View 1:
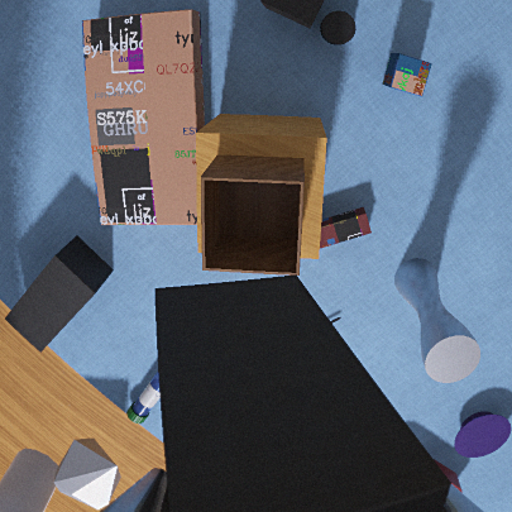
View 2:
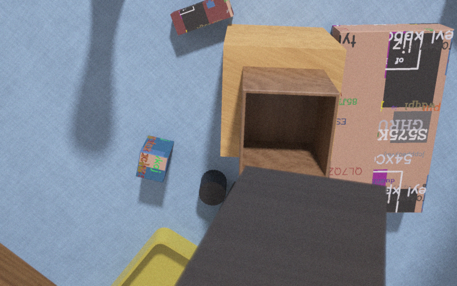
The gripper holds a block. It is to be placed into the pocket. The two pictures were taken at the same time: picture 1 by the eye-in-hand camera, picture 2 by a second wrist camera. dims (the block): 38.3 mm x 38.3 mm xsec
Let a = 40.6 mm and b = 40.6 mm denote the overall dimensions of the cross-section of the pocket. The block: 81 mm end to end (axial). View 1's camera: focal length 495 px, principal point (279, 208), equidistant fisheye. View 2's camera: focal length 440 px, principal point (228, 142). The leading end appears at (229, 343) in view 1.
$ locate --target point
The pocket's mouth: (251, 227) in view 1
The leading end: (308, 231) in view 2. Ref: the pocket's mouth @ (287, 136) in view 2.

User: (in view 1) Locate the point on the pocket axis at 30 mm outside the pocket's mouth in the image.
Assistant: (243, 255)

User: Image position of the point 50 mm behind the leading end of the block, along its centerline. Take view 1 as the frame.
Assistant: (270, 465)

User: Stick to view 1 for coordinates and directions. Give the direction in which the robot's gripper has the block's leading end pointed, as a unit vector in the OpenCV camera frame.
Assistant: [-0.24, -0.26, 0.94]

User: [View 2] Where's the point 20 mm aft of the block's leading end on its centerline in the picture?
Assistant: (296, 277)

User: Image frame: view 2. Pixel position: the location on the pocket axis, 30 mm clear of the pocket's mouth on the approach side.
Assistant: (294, 164)

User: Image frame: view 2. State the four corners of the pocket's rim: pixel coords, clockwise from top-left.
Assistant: (246, 92), (336, 96), (325, 176), (241, 173)

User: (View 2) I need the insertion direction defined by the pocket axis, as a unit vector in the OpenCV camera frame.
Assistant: [0.03, -0.40, 0.92]

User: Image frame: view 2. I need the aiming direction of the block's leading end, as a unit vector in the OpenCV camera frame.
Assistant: [0.31, -0.42, 0.85]

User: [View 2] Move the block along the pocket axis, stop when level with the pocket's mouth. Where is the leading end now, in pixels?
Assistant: (284, 128)

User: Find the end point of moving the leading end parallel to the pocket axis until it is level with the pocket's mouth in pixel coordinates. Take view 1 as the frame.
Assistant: (254, 236)

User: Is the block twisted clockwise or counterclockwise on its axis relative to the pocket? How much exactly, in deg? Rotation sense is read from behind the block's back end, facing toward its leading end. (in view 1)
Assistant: Counterclockwise, 2.2°

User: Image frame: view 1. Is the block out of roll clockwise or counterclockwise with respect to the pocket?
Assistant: Counterclockwise

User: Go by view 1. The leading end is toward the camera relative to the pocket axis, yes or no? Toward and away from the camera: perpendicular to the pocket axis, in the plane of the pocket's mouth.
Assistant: No

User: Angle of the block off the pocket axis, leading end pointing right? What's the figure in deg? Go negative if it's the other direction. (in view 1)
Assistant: -15.2

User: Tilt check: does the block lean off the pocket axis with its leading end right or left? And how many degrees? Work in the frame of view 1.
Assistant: Left, 15.2°

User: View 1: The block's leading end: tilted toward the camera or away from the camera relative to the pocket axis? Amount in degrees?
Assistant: Away, 6.9°

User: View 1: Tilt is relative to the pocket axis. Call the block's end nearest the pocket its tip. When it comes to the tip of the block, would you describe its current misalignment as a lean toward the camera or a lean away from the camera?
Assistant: Away

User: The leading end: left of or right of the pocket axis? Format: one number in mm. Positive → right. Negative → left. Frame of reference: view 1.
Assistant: 2.4

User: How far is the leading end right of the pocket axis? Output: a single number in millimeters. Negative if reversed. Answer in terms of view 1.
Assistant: 2.4

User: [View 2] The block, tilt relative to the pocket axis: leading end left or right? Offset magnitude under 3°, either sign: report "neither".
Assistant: Right

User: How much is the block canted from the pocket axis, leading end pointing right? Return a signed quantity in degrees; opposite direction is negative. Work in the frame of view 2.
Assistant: 16.6

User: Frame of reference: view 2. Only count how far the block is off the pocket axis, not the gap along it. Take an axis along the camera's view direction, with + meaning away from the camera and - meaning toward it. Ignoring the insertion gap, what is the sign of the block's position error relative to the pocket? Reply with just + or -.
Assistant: -
